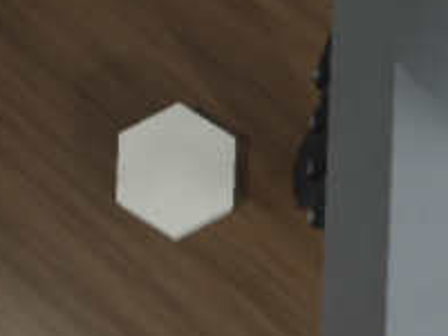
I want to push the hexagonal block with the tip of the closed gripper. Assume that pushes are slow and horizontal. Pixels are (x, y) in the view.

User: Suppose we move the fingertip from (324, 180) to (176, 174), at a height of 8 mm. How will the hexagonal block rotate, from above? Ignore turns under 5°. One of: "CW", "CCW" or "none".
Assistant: none
